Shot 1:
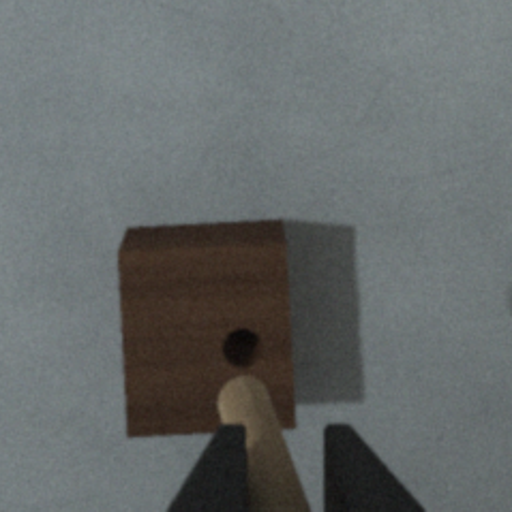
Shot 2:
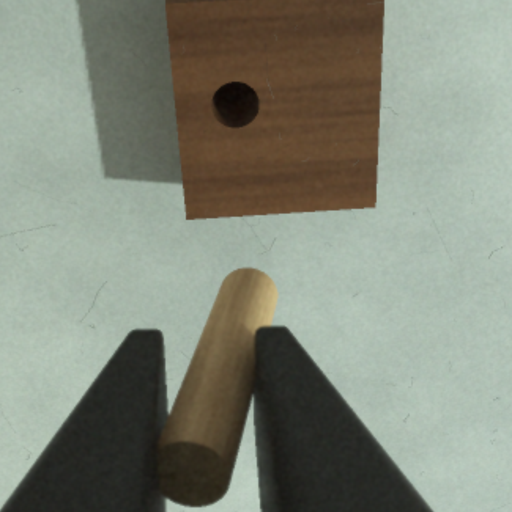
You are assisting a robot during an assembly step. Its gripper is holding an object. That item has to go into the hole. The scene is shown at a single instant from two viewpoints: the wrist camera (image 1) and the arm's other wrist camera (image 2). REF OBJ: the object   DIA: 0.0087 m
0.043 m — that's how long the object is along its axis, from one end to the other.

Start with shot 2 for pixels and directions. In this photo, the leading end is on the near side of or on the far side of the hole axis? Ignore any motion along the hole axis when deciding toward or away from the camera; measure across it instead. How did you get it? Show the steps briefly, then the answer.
Shot 2: leading end at (249, 294), hole at (235, 105)
Shot 1: leading end at (242, 399), hole at (242, 348)
Let g be the gap along the axis, d the offset away from shot 2's camera, and s the offset to the right in shot 2
s ≈ -1.1 mm
In shot 2 it looks 27.6 mm out along the axis: 0.34 g + 0.94 d + 0.01 s = 27.6
In shot 1 it looks 8.0 mm out along the axis: 0.44 g - 0.9 d + 0.08 s = 8.0
Solving: g = 45.1 mm, d = 13.1 mm
Answer: far side
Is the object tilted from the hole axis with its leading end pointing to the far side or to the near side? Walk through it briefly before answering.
Leading end at (249, 294)
30 mm back along its center line: (212, 406)
If it were straight, that would be at (262, 427)
The difference has a component of 22.8 px to the near side
At about 6.37 px/mm, that's 22.8 / 6.37 = 3.6 mm
Its tail end leans asin(3.6 / 30) = 7° that way, so its leading end points to the far side
Answer: far side
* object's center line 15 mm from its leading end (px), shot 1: (262, 461)
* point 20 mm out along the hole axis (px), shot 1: (243, 396)
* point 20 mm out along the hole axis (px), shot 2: (240, 147)
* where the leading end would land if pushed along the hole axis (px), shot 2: (236, 169)
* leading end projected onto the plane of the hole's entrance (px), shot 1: (241, 290)
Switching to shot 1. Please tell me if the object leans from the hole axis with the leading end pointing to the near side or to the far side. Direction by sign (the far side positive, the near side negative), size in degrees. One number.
-6
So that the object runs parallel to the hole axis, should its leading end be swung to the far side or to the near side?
far side
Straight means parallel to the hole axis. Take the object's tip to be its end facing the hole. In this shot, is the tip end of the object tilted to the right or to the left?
It's tilted to the left.
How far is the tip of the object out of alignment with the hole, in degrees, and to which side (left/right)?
11 degrees, left
